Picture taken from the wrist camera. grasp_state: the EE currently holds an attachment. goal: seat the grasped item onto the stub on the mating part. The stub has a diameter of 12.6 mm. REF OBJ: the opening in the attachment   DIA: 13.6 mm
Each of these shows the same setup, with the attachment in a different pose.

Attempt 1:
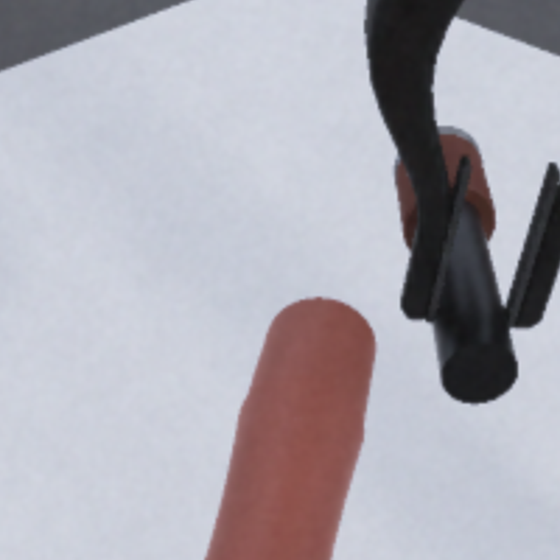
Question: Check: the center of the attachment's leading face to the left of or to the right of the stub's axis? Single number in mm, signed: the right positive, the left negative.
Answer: -24.5

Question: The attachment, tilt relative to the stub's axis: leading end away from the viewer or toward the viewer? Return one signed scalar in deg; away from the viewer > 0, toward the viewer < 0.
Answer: 4.5

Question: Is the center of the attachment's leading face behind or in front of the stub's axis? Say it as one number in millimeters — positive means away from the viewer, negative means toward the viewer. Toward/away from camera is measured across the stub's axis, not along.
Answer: -13.2

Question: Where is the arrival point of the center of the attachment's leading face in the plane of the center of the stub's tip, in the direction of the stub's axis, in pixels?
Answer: (320,330)

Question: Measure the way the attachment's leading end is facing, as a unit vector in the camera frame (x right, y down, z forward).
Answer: [0.22, -0.65, 0.73]

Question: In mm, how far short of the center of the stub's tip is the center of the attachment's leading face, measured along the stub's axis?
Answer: 4.1 mm

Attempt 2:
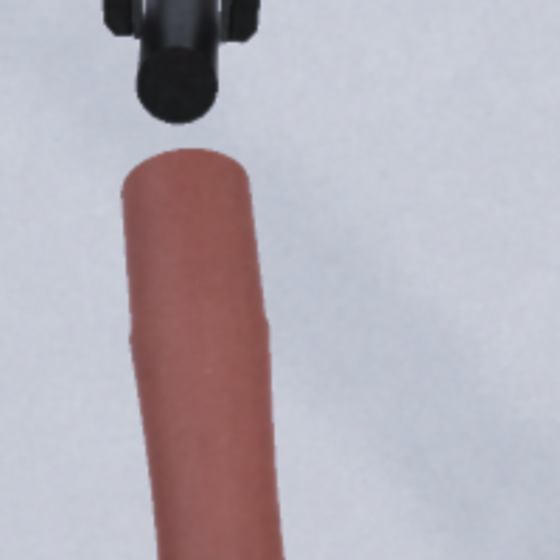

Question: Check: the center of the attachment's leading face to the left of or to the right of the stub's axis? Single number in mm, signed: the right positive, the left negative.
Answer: 2.0

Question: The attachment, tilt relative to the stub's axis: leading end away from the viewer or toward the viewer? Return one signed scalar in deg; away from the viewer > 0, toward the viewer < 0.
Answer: -19.4

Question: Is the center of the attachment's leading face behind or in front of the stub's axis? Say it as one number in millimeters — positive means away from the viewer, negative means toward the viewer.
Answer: 0.0

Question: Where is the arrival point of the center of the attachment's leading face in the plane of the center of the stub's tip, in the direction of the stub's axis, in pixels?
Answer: (190,87)

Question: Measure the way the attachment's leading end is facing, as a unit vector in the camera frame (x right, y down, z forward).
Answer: [-0.08, -0.94, 0.32]

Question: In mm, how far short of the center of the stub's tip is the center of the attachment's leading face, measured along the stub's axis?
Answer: 26.1 mm

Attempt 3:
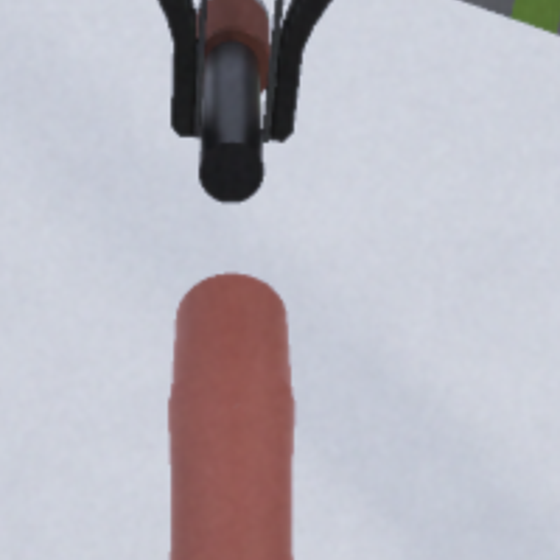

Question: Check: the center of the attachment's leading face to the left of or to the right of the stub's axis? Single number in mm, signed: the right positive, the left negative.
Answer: 0.0

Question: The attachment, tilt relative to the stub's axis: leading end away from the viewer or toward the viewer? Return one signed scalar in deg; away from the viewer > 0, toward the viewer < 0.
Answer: 0.0

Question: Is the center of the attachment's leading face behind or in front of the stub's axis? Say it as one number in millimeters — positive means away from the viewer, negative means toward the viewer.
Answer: 0.0

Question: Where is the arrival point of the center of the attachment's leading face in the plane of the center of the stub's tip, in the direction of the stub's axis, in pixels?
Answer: (231,173)

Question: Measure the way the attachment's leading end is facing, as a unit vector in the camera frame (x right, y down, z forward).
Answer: [0.03, -0.71, 0.70]

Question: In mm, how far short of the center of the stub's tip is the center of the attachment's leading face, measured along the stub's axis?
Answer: 48.6 mm

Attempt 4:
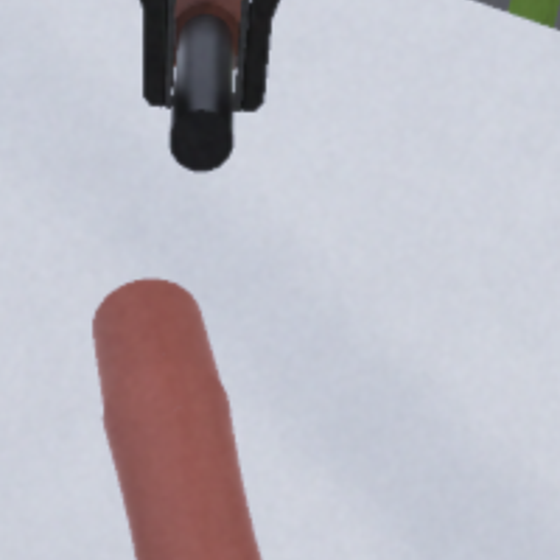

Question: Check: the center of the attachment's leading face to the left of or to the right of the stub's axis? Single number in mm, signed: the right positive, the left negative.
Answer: -7.1

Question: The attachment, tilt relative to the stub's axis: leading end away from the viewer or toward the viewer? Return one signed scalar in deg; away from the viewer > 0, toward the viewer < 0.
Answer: 1.5

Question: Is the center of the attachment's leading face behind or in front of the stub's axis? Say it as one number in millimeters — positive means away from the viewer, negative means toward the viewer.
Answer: 4.9

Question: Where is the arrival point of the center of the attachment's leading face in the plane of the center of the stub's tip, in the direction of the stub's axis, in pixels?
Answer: (163,162)

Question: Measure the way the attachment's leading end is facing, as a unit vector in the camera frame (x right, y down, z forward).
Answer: [-0.15, -0.69, 0.70]

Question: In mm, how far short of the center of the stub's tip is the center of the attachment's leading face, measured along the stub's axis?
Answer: 55.0 mm

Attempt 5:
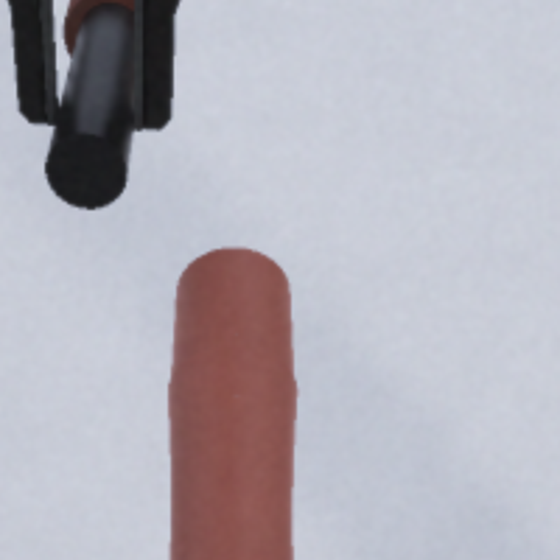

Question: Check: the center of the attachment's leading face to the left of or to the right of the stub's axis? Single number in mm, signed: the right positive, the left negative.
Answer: 24.1

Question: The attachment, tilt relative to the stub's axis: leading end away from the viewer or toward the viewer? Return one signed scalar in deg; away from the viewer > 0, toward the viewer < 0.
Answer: -3.1

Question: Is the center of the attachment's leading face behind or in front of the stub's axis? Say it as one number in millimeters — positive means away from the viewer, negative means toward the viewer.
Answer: 11.7

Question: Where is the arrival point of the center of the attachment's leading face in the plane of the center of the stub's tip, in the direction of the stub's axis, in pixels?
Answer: (233,254)

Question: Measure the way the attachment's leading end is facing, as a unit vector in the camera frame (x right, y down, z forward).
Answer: [0.03, -0.77, 0.64]

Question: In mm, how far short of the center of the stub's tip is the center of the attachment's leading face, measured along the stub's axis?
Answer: 10.8 mm

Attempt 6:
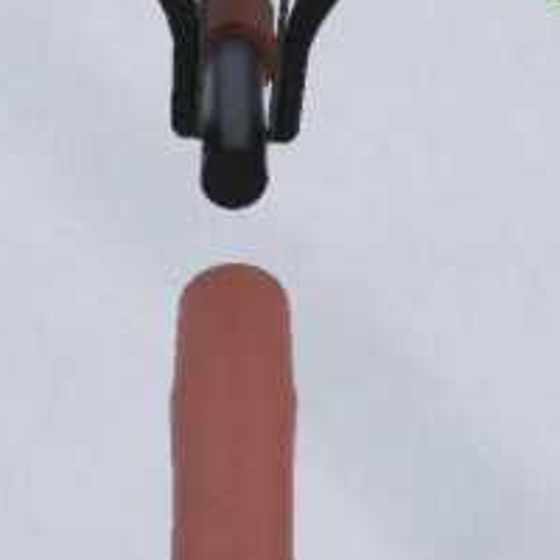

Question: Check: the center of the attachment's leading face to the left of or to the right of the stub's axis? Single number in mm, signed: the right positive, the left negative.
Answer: 0.0

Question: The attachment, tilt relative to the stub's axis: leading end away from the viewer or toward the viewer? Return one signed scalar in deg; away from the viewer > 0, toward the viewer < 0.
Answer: -0.2

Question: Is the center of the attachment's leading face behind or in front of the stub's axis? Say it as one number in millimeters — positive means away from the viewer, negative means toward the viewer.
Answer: 0.1

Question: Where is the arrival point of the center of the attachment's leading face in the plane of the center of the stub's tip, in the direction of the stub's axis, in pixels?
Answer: (233,179)

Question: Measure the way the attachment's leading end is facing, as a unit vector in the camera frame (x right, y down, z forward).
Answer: [0.03, -0.73, 0.68]

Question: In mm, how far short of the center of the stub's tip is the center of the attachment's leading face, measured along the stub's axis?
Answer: 40.0 mm
